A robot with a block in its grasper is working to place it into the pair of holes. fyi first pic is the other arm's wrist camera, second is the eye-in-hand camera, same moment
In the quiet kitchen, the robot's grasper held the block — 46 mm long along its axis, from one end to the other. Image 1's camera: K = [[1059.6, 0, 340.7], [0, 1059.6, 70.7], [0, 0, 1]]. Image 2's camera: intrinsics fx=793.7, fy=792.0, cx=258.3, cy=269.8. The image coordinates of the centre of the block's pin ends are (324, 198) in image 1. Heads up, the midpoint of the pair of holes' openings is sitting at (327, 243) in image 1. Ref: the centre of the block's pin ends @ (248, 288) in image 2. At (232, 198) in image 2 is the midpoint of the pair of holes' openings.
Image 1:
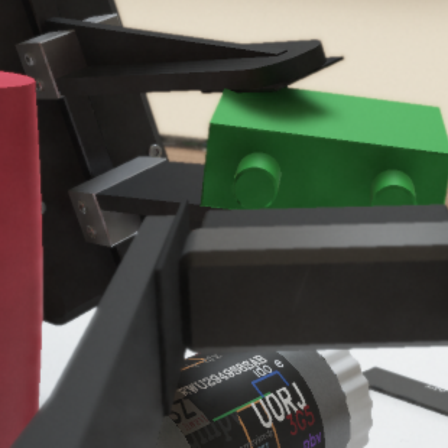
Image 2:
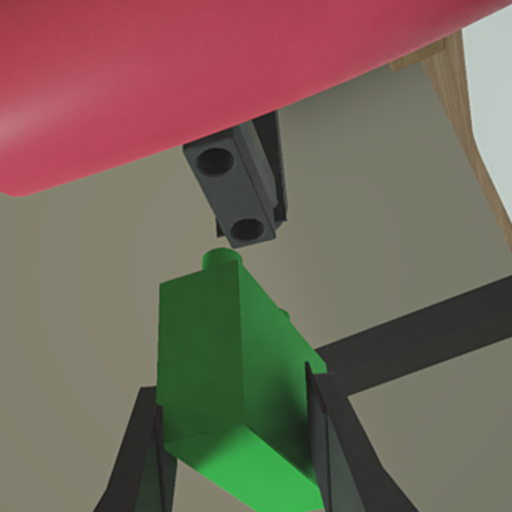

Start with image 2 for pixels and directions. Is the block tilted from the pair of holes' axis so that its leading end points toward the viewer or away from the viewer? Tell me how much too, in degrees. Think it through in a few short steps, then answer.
If it were straight, the block would be seen about 54° from end-on
It's seen about 56° from end-on
Its back end leans 56 - 54 = 2° away from the viewer, so its leading end points toward the viewer
=> toward, 2°

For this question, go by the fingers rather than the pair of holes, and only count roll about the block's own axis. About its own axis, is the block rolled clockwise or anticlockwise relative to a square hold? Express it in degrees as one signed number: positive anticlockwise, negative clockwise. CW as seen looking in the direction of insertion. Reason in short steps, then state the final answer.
Across its leading end, its midline runs from (231, 293) to (264, 283)
Square in the fingers, that would run from (229, 289) to (266, 287)
So it's rolled about 24° anticlockwise
=> 24

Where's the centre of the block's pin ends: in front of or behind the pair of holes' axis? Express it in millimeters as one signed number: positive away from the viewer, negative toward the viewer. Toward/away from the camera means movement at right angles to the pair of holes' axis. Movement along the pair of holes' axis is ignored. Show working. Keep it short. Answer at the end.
Image 2: leading end at (248, 288), pair of holes at (232, 198)
Image 1: leading end at (324, 198), pair of holes at (327, 243)
Let g be the gap along the axis, d the offset away from image 2's camera, and s the offset to the right in image 2
s ≈ 1.9 mm
In image 2 it looks 21.1 mm out along the axis: 0.73 g + 0.68 d = 21.1
In image 1 it looks -0.4 mm across the axis (right is positive): 0.97 d + 0.24 s = -0.4
Solving: g = 29.7 mm, d = -0.9 mm
=> -0.9

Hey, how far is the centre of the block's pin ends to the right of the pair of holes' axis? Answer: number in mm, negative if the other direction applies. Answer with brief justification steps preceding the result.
Leading end at (248, 288), pair of holes at (232, 198)
Gap along the axis ≈ 29.7 mm
Pushed straight in, it lands at (240, 195)
Its miss has a component of 7.5 px to the right
Scale that way ≈ 3.89 px/mm
Offset = 7.5 / 3.89 = 1.9 mm
=> 1.9

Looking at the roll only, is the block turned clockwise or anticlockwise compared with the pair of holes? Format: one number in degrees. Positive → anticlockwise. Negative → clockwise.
9

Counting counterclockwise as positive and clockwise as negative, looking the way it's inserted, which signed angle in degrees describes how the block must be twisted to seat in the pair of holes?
-9°

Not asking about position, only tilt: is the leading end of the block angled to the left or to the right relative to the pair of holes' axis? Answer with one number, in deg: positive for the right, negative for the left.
2
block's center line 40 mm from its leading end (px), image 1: (328, 136)
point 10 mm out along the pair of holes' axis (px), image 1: (327, 223)
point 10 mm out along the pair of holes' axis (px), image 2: (235, 227)
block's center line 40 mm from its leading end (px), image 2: (256, 449)
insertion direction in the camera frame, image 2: [-0.08, -0.79, 0.61]
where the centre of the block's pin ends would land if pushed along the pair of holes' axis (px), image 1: (325, 255)

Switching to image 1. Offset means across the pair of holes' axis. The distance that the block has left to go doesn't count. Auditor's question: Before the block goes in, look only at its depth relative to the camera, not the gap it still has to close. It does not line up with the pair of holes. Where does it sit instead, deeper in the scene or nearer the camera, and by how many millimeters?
Deeper in the scene, 2.1 mm

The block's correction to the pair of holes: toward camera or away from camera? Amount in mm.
Toward camera, 2.1 mm.
